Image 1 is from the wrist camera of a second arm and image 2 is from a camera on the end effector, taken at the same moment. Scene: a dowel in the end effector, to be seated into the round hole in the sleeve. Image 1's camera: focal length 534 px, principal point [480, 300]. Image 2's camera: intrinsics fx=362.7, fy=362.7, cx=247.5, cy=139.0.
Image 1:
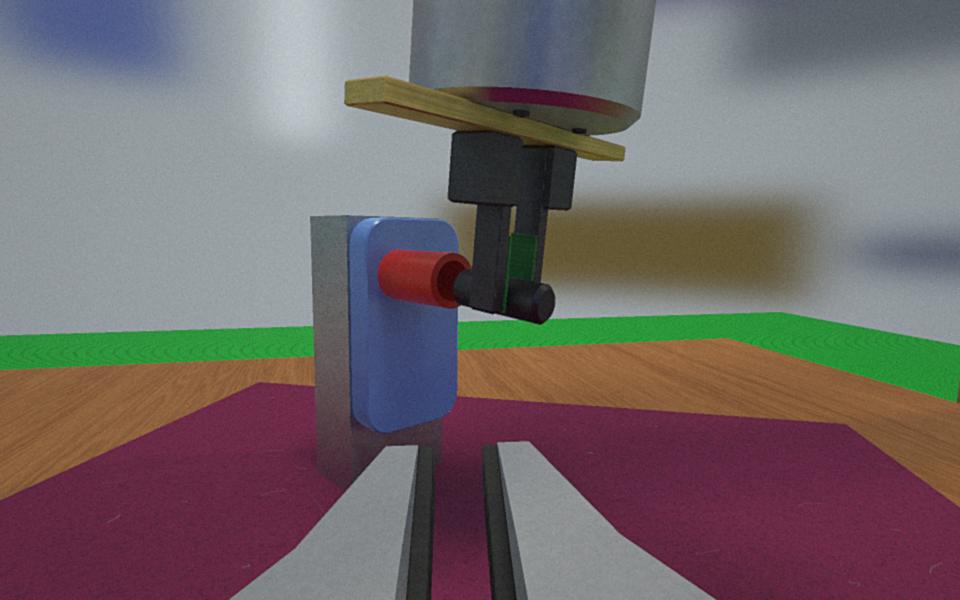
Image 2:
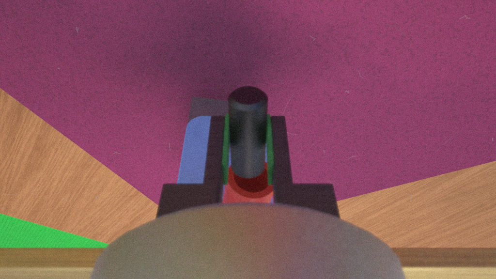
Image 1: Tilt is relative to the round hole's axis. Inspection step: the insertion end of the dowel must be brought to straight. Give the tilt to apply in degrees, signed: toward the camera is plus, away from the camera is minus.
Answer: -9°
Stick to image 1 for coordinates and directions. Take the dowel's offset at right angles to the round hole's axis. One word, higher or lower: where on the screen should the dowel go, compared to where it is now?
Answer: higher
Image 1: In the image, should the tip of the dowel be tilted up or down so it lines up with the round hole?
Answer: down
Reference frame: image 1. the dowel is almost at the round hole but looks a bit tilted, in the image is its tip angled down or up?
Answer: its tip is angled up.
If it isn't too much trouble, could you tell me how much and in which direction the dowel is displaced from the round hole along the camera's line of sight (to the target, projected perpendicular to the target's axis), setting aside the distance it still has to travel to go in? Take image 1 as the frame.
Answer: 2.4 mm away from the camera
